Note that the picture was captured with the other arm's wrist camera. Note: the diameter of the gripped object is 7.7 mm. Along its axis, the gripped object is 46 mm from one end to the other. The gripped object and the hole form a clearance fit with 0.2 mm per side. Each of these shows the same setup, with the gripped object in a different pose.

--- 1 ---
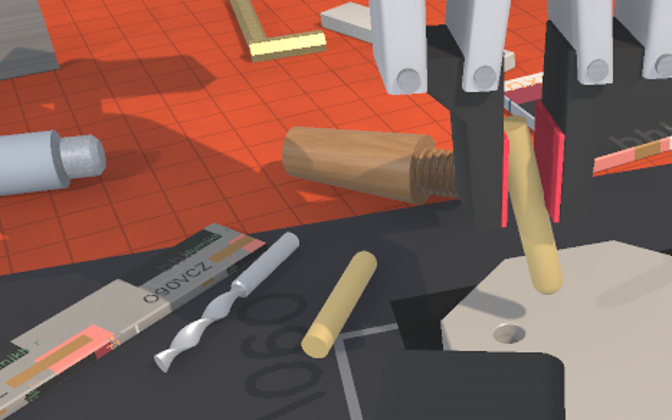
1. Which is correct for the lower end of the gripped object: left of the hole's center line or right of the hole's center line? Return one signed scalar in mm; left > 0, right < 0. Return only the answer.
-10.6
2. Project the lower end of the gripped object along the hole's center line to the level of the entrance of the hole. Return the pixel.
(550, 325)
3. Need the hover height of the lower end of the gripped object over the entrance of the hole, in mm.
10.4

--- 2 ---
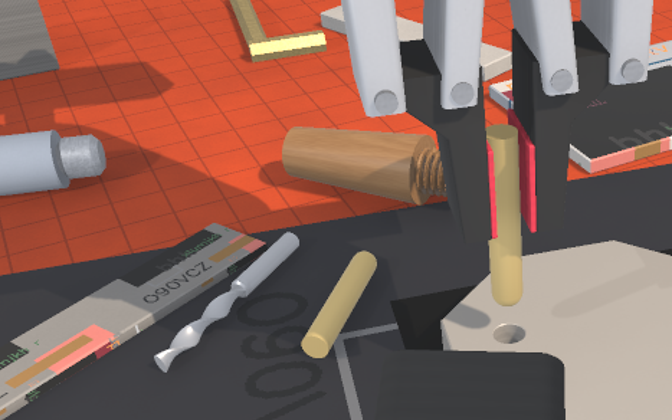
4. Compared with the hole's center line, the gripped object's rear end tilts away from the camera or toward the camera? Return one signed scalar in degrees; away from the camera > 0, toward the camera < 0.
0
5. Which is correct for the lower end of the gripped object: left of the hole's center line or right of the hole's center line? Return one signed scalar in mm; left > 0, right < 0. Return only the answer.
0.0
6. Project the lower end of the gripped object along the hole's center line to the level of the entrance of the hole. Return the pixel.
(509, 333)
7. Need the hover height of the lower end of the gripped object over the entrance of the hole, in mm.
9.3

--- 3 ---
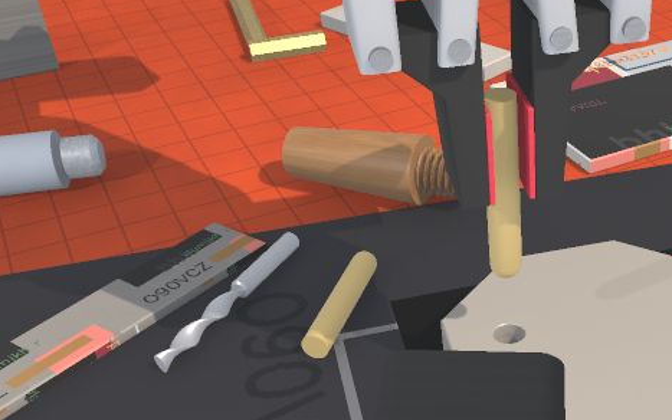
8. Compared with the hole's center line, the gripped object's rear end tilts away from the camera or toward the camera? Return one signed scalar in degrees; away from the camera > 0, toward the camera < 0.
0
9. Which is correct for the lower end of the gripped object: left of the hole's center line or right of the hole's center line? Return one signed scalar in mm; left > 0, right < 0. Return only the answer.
0.0
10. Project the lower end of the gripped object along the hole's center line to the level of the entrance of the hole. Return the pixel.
(509, 333)
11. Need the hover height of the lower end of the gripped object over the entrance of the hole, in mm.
17.6
